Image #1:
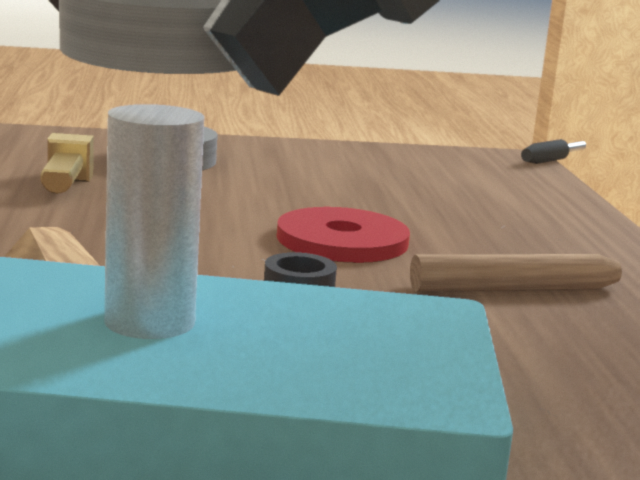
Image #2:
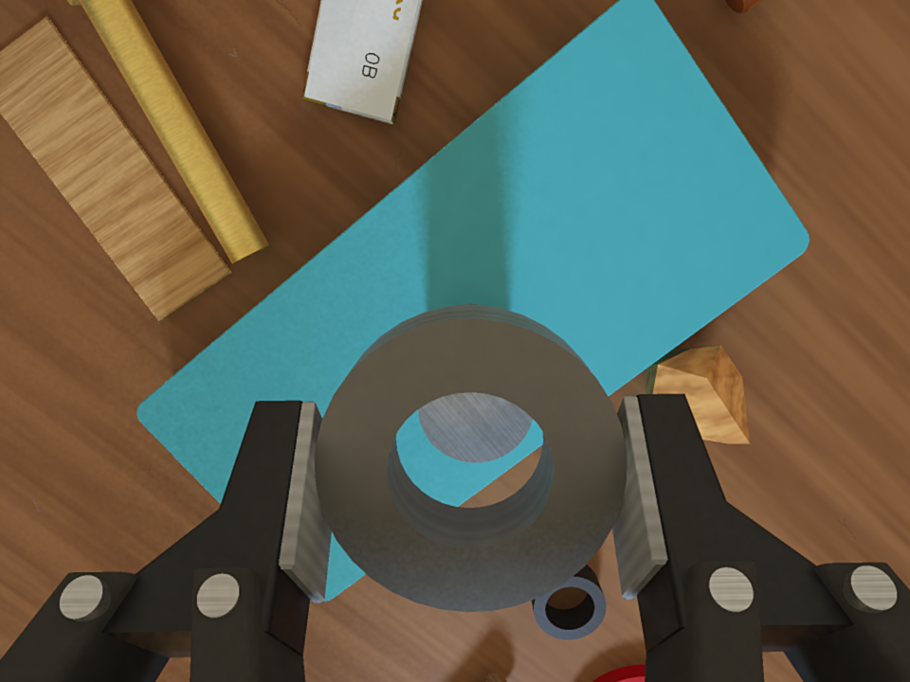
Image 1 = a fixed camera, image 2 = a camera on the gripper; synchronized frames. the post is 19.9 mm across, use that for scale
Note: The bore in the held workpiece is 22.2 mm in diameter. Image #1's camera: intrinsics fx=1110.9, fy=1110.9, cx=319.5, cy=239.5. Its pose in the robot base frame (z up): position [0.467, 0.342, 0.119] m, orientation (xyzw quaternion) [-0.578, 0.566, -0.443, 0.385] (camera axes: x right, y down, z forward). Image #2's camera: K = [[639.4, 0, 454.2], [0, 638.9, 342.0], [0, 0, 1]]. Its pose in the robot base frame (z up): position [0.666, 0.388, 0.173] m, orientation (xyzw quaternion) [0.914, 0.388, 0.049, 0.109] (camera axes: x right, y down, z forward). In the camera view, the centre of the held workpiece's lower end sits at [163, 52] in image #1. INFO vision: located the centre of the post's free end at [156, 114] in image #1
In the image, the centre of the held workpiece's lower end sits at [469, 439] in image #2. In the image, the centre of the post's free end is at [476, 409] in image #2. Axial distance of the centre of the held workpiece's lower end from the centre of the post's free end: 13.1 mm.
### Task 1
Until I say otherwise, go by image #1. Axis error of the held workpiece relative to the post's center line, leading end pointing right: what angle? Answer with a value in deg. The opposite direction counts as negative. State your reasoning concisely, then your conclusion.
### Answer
Leading end at [163, 52]
10 mm back along its center line: [165, 2]
If it were straight, that would be at [165, 2]
The difference has a component of 0.6 px left
At about 5.04 px/mm, that's 0.6 / 5.04 = 0.1 mm
Its back end leans asin(0.1 / 10) = 1° that way, so its leading end points right
So: +1
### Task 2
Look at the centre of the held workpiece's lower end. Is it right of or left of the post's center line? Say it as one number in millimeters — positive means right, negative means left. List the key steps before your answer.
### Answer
Leading end at [163, 52], post at [156, 114]
Gap along the axis ≈ 13.1 mm
Pushed straight on, it lands at [161, 115]
Its miss has a component of 5.4 px right
Scale that way ≈ 4.87 px/mm
Offset = 5.4 / 4.87 = 1.1 mm
So: +1.1
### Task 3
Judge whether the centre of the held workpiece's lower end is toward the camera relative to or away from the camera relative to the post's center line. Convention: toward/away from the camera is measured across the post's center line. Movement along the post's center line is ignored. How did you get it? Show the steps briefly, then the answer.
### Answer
Image #1: leading end at [163, 52], post at [156, 114]
Image #2: leading end at [469, 439], post at [476, 409]
Let g be the gap along the axis, d the offset away from image #1's camera, and s the offset to the right in image #1
s ≈ 1.1 mm
In image #1 it looks 12.6 mm out along the axis: 0.98 g + 0.21 d = 12.6
In image #2 it looks -1.5 mm across the axis (right is positive): 0.68 d - 0.73 s = -1.5
Solving: g = 13.1 mm, d = -1.0 mm
So: Toward
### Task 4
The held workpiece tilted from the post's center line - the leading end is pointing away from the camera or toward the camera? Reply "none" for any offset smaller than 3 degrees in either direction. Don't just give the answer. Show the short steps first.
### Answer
If it were straight, the held workpiece would be seen about 81° from end-on
It's seen about 79° from end-on
Its back end leans 81 - 79 = 2° toward the camera, so its leading end points away from the camera
So: none
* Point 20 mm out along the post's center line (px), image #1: [159, 17]
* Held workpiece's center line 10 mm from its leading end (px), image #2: [470, 466]
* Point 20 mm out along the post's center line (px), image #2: [481, 457]
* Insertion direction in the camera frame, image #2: [0.00, -0.24, 0.97]
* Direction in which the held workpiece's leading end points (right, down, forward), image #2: [0.02, -0.21, 0.98]
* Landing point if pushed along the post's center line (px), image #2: [467, 410]
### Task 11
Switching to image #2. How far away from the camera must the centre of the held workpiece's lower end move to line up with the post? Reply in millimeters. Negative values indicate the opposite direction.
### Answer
-0.1
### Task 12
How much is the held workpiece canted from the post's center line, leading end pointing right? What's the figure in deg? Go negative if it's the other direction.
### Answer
+1
